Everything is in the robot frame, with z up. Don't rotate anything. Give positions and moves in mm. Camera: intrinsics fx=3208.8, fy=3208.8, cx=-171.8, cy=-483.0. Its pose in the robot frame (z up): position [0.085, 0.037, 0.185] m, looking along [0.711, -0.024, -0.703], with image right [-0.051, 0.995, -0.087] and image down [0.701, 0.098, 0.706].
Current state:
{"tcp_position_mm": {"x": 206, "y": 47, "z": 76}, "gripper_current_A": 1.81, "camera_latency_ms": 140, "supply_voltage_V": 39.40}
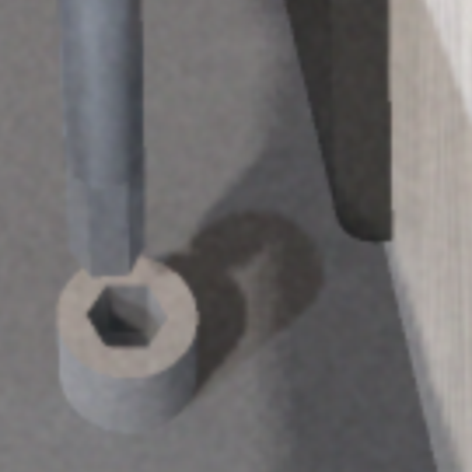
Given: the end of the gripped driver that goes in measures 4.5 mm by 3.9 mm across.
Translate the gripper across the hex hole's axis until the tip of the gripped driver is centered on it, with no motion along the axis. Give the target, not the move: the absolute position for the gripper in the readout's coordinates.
{"x": 206, "y": 48, "z": 76}

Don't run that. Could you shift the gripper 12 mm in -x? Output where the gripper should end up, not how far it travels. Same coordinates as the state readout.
{"x": 194, "y": 47, "z": 76}
